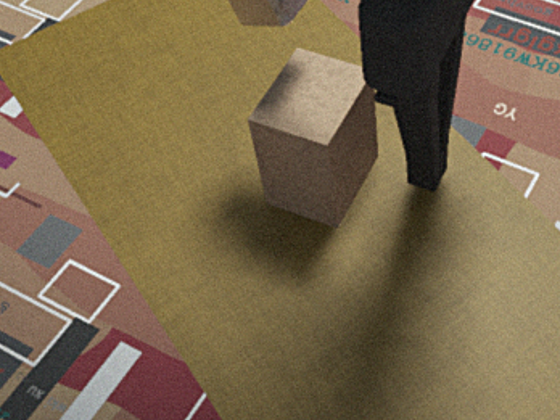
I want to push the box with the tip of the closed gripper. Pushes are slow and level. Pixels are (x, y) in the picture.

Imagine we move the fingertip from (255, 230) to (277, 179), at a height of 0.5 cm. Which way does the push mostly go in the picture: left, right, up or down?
up

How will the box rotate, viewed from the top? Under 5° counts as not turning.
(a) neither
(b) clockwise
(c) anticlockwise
b
